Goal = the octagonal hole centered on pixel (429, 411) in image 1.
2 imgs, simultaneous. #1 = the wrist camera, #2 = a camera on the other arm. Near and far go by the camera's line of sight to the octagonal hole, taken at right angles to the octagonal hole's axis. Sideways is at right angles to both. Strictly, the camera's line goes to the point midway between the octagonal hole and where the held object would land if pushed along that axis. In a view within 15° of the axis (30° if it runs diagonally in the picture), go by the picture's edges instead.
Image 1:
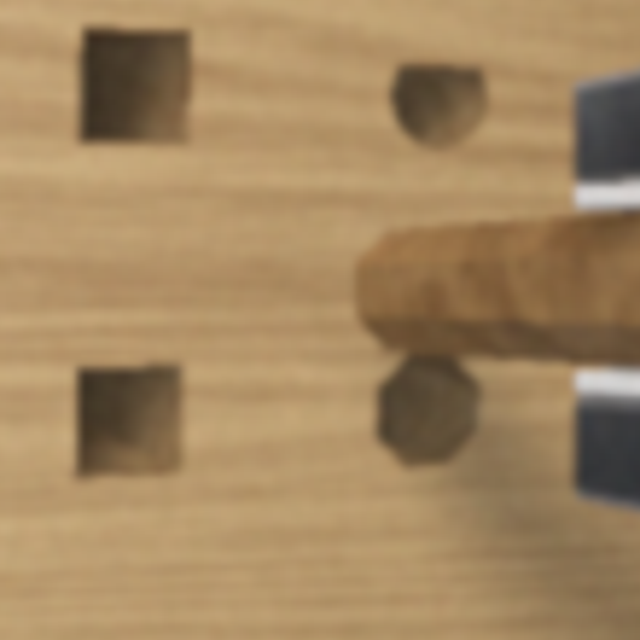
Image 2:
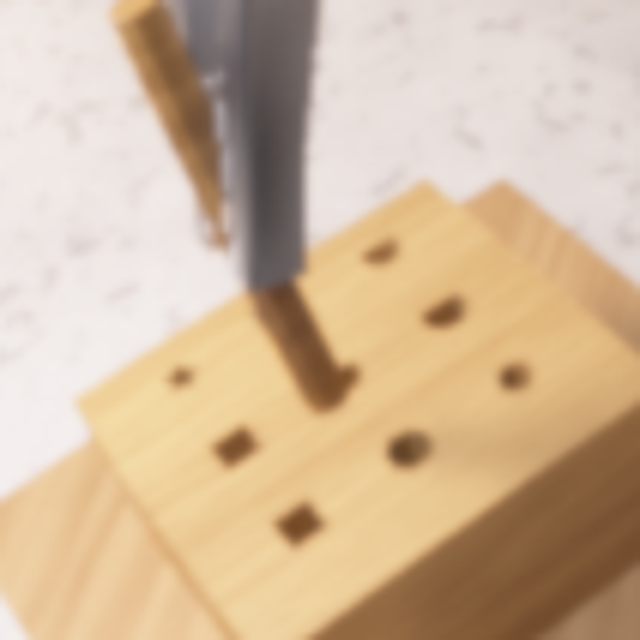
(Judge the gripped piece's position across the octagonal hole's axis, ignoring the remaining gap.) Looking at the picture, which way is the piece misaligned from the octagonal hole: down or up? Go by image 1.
Up

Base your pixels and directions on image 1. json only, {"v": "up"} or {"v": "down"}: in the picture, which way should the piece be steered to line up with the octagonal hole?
{"v": "down"}

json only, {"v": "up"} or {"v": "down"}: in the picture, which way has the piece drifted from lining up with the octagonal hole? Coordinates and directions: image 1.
{"v": "up"}

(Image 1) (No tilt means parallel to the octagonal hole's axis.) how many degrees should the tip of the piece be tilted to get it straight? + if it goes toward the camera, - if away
+5°

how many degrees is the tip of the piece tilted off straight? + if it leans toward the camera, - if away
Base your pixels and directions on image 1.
-5°

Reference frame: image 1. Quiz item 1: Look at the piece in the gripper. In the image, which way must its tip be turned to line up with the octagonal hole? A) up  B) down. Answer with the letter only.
A

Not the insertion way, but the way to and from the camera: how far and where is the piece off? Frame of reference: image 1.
11 mm too close to the camera

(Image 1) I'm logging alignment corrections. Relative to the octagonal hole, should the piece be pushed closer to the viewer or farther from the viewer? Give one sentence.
It should be pushed farther from the viewer.

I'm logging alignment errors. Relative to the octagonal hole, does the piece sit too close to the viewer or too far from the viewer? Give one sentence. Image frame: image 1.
It sits too close to the viewer.
